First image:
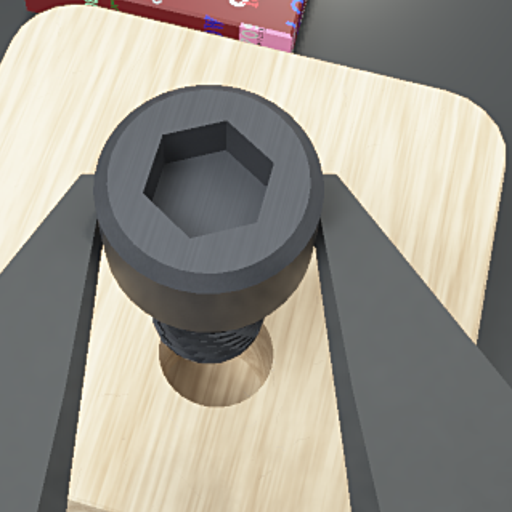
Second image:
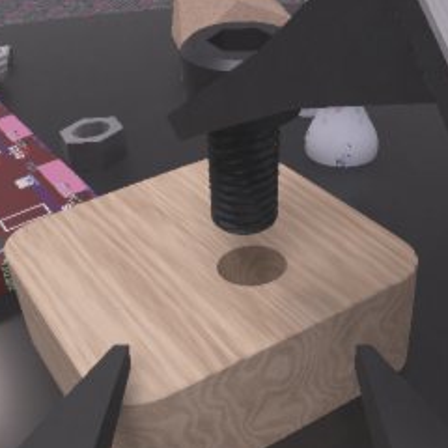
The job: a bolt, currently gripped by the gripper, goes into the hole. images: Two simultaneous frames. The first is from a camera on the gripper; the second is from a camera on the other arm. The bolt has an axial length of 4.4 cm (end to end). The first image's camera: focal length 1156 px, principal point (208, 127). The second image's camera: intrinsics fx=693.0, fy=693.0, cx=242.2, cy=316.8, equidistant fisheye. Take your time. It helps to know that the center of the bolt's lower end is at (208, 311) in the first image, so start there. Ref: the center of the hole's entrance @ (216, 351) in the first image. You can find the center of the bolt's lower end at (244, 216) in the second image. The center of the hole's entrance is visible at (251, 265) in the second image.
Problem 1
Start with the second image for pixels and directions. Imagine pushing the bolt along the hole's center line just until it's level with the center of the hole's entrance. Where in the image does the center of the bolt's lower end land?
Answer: (247, 268)
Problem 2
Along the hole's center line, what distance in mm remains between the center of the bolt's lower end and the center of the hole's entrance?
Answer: 14.9 mm
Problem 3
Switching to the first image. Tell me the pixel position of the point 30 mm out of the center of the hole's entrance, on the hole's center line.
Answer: (224, 263)
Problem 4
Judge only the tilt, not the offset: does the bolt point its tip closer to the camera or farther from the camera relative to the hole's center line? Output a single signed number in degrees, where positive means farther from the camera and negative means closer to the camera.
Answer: 5.3
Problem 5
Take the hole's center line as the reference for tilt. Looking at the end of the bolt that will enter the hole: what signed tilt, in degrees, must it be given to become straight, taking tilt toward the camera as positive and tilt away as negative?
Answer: 5.3°
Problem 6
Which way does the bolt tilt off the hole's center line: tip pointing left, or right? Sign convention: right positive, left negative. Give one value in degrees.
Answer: 1.3
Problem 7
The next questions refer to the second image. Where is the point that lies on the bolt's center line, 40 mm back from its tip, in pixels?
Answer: (242, 56)
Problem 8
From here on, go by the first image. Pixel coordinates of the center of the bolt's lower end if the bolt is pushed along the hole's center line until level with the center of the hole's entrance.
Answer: (205, 351)
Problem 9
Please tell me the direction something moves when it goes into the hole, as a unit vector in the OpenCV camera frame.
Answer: [-0.03, 0.54, 0.84]
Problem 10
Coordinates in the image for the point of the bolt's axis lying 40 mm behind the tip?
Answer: (208, 192)
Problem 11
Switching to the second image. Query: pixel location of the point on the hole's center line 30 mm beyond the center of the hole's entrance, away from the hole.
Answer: (244, 155)
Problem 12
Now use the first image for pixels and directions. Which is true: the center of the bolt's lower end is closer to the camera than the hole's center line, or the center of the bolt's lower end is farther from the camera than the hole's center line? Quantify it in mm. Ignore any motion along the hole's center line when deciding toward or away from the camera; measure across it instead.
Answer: closer, 0.1 mm
